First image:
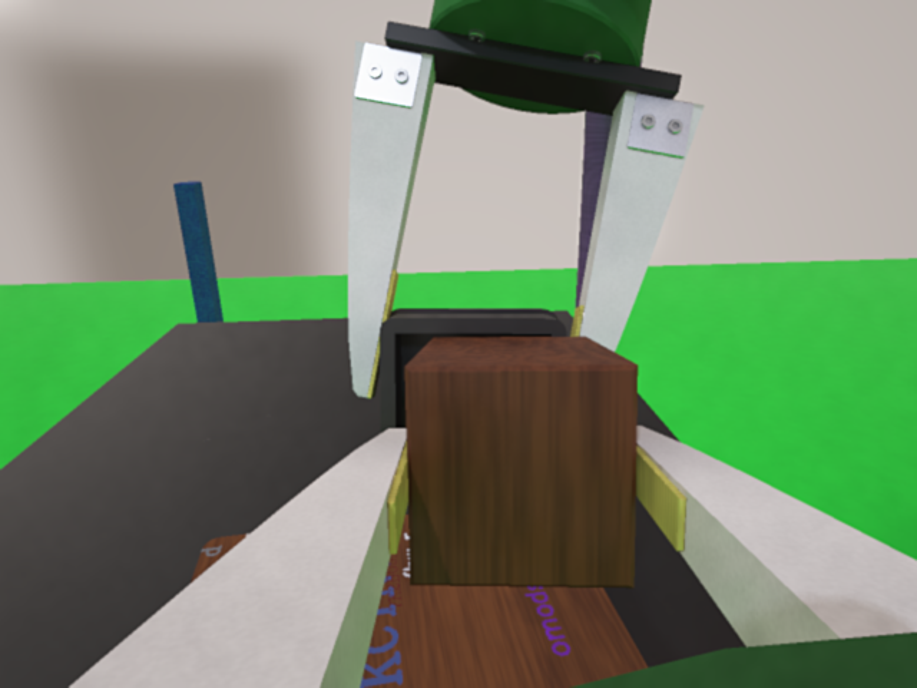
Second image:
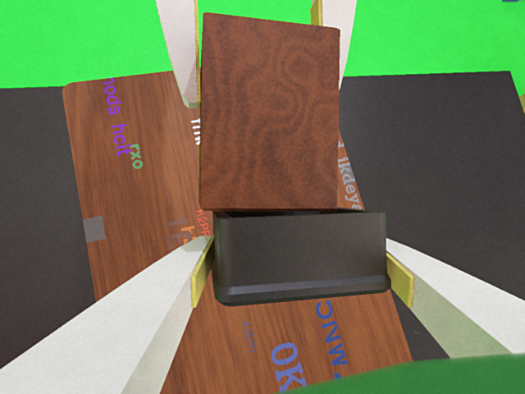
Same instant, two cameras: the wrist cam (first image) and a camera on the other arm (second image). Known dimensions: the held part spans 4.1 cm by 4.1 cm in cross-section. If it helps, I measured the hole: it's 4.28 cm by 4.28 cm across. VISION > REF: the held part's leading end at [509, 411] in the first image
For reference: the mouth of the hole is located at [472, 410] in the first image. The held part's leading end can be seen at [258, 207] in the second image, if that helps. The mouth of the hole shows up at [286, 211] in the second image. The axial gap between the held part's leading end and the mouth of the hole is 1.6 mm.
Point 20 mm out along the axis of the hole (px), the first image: [473, 429]
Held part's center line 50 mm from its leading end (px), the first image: [519, 469]
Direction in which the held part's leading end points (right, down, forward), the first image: [0.05, -0.10, 0.99]
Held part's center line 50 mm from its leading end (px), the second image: [260, 65]
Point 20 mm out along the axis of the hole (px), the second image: [284, 155]
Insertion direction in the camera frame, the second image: [0.03, 1.00, 0.01]
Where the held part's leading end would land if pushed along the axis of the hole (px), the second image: [258, 212]
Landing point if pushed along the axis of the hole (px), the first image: [508, 409]
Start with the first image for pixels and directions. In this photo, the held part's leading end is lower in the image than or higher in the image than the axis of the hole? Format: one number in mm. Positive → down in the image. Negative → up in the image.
-0.1
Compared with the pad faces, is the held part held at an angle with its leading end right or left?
Right
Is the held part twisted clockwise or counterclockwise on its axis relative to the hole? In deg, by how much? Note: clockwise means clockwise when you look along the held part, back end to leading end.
Counterclockwise, 1.0°
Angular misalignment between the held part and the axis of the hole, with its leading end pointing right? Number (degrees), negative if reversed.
2.4
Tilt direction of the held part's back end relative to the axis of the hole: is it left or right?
Left
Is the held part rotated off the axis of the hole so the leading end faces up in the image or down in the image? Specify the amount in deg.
Down, 0.7°
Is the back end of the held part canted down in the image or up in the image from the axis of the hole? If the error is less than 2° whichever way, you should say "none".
none
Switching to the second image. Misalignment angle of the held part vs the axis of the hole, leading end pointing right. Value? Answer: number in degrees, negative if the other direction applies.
-2.5
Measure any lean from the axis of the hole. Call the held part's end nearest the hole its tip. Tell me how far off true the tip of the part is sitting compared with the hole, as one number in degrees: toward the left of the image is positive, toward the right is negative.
2.5°
